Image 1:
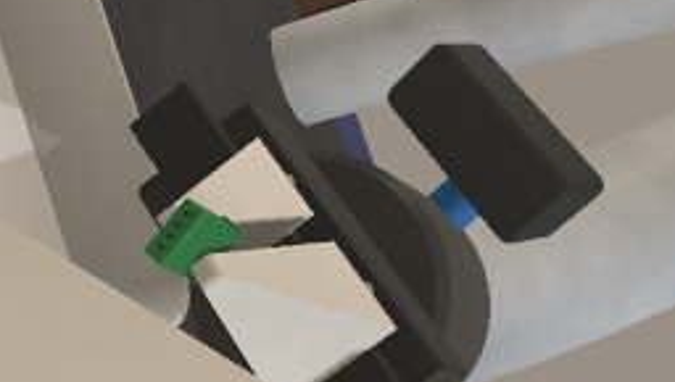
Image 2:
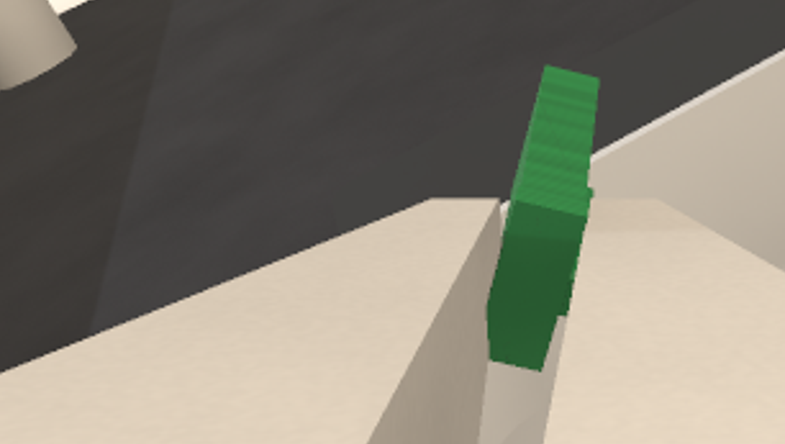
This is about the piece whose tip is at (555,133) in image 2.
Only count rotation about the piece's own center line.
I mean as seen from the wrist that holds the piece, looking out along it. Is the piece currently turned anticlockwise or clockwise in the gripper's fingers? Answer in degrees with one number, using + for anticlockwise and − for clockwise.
-15

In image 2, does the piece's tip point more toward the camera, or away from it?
Away

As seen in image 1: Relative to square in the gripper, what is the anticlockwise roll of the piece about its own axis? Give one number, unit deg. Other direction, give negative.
15

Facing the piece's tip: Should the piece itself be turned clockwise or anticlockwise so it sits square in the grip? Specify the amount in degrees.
Clockwise, 15 degrees
